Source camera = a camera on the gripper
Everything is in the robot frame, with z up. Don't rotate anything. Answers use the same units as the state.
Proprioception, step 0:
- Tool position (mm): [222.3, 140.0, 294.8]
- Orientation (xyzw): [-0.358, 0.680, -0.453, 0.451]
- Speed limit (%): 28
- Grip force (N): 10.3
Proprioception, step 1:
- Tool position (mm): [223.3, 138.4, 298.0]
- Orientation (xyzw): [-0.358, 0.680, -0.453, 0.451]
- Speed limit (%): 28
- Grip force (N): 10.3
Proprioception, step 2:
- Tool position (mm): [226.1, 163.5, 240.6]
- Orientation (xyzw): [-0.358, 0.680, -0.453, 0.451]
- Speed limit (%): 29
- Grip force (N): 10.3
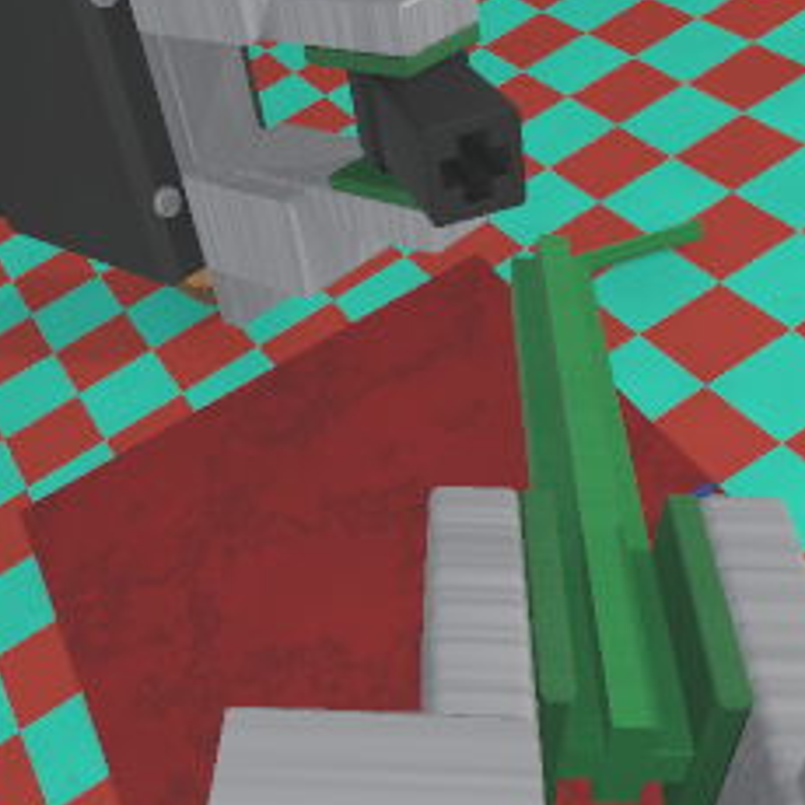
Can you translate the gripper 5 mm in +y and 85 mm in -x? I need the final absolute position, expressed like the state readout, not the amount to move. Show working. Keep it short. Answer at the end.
Now at [226.1, 163.5, 240.6]
Move by [-85.0, 5.0, 0.0]
x: 226.1 - 85.0 = 141.1
y: 163.5 + 5.0 = 168.5
z: 240.6 + 0.0 = 240.6
=> [141.1, 168.5, 240.6]
